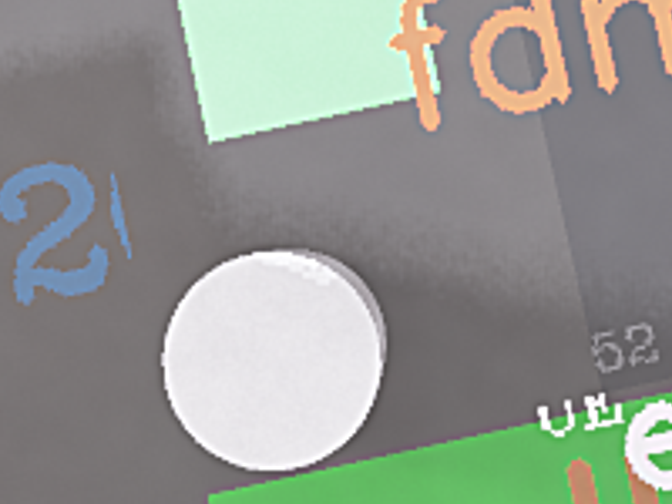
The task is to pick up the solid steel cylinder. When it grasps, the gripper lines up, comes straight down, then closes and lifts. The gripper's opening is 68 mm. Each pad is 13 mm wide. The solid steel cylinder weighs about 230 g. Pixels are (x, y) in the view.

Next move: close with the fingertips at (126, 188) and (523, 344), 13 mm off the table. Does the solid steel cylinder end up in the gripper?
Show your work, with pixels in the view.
Way in: clear.
The fingers overlap it by 25 mm from their tips.
Width at the pads: 30 mm
Once gripped, the pads press on it about 5° from head-on.
Weight: about 230 g
Center of mass: (282, 351), 13 mm horizontally from the middle of where it's gripped
The pads can hold that.
Answer: Yes.
